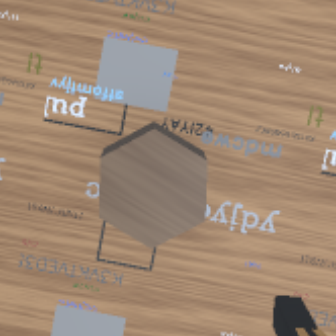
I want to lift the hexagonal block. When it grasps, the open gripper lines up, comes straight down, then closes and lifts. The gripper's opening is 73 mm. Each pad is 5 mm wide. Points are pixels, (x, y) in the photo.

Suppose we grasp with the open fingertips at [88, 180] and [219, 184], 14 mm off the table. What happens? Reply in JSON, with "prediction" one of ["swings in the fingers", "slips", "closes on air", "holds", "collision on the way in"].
{"prediction": "holds"}
